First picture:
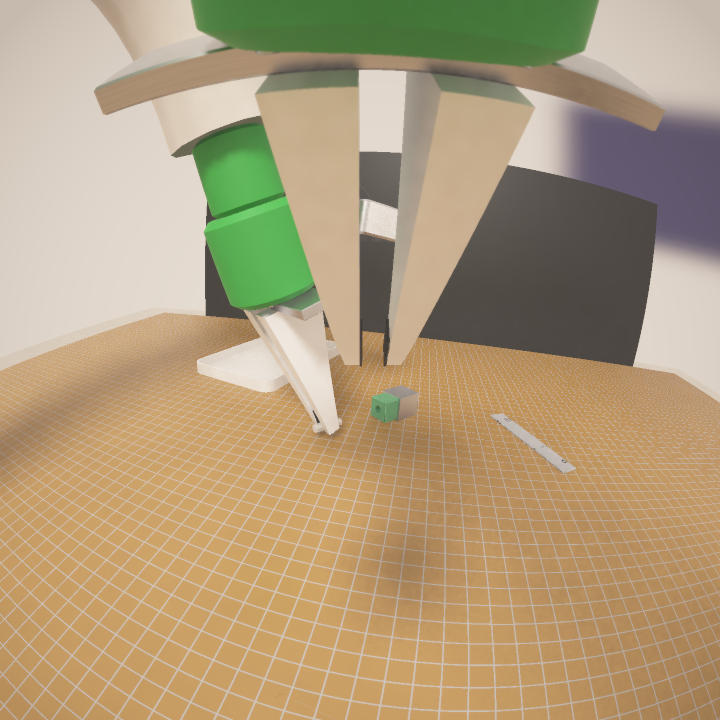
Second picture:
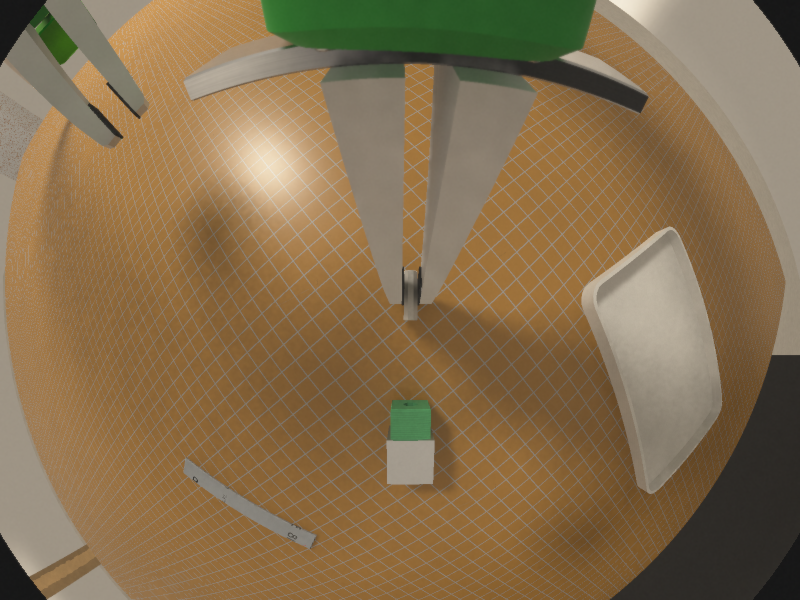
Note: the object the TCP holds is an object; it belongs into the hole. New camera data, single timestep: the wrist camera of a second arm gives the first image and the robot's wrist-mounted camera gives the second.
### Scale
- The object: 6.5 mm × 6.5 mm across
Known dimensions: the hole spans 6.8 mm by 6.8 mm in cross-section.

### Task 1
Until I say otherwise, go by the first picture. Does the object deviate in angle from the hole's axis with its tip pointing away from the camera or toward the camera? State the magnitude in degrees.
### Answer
Toward, 0.5°
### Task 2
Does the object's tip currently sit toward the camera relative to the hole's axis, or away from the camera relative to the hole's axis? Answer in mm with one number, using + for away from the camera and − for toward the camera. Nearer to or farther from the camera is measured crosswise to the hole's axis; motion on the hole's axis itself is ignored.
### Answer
-0.3
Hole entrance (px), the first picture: [378, 409]
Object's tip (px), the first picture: [339, 421]
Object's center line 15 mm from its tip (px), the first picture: [324, 425]
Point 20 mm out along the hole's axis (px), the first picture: [360, 415]
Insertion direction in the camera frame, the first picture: [0.77, -0.15, 0.62]
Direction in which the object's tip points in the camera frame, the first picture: [0.77, -0.15, 0.61]
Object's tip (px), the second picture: [410, 320]
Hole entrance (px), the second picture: [410, 404]
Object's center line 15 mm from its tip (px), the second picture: [410, 289]
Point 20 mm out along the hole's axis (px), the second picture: [410, 364]
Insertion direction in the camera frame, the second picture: [0.00, 0.99, -0.10]
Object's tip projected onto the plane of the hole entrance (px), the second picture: [410, 404]
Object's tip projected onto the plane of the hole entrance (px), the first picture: [378, 409]
